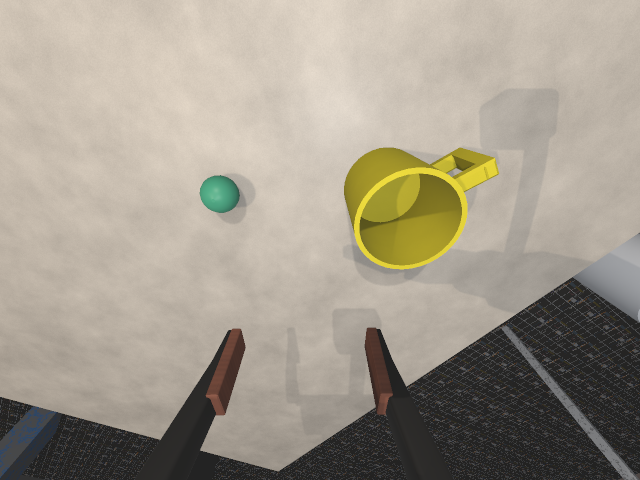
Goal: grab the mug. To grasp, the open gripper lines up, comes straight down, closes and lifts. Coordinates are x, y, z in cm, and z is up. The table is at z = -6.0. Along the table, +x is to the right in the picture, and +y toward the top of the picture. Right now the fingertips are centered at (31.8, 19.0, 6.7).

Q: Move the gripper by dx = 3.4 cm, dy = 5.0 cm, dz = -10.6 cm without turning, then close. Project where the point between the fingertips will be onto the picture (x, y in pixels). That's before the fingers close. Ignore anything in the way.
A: (349, 193)

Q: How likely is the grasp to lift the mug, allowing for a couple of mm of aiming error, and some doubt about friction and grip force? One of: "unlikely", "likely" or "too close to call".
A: likely
